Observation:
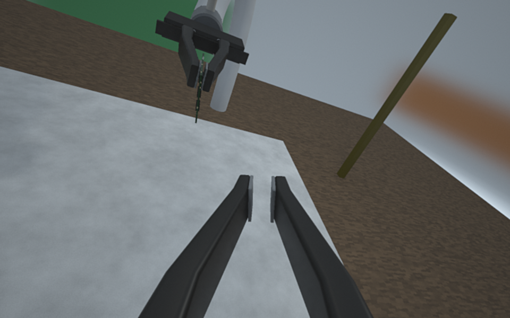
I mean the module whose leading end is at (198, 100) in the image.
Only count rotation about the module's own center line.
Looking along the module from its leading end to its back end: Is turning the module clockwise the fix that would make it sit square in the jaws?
Yes
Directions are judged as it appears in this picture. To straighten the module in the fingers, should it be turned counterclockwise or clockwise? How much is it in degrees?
8 degrees clockwise
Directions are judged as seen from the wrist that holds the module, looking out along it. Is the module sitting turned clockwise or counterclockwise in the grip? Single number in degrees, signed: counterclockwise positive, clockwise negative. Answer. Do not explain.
-8
